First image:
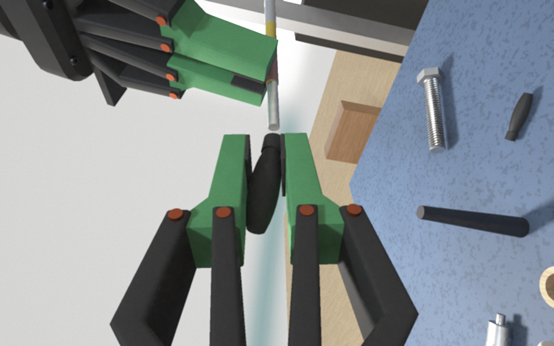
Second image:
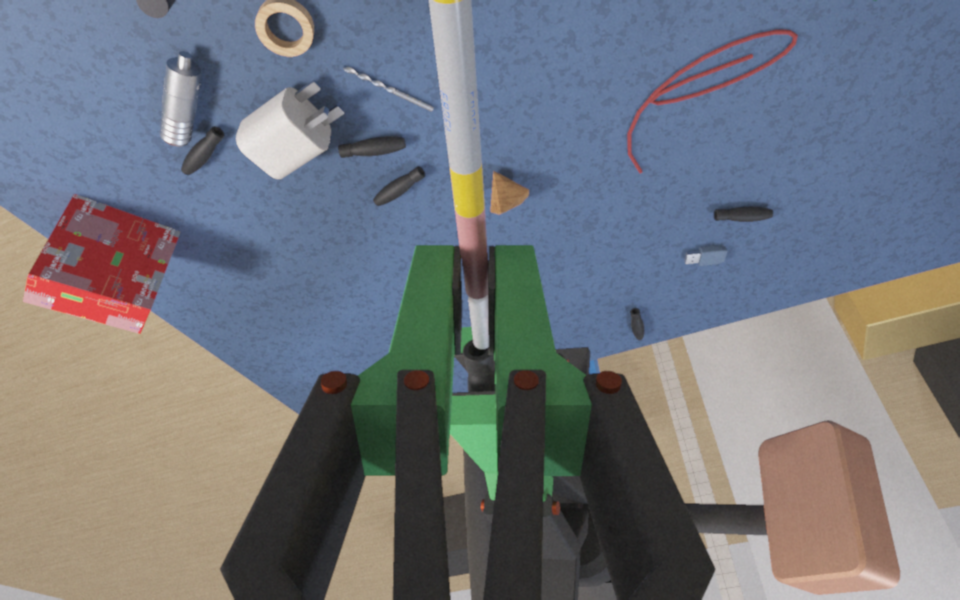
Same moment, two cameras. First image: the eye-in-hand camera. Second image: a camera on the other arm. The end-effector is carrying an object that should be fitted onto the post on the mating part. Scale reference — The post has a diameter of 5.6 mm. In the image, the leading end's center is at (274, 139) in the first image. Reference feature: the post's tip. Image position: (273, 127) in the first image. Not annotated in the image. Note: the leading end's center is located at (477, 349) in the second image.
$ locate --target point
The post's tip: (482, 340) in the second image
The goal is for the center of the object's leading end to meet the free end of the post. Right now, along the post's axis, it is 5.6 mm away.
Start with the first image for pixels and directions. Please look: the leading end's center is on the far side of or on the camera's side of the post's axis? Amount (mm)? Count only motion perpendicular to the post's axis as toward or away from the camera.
1.9 mm to the far side
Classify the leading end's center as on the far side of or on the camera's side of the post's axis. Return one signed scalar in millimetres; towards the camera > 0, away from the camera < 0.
-1.9
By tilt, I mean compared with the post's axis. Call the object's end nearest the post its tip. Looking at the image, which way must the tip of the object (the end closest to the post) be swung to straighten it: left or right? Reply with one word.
left
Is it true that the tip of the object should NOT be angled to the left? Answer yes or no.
no
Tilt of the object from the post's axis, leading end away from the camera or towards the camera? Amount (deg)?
7 deg away
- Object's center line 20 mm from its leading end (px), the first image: (267, 173)
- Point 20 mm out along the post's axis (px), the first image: (275, 163)
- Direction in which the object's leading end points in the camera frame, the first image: [0.14, -0.78, 0.61]
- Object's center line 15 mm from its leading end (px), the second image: (483, 377)
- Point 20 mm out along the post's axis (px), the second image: (485, 370)
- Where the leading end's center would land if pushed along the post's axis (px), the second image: (476, 340)
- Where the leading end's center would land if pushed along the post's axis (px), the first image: (273, 129)
